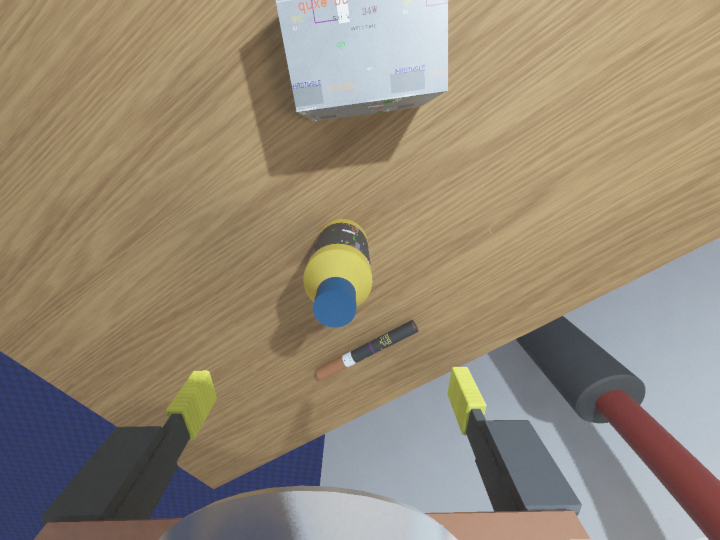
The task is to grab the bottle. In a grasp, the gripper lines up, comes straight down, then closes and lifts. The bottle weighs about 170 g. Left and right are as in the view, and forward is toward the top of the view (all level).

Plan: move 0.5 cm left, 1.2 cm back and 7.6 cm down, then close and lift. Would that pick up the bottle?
Yes

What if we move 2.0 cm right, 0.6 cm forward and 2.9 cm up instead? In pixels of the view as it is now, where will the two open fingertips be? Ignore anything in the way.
[232, 446] and [548, 440]

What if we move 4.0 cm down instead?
[248, 325] and [425, 322]
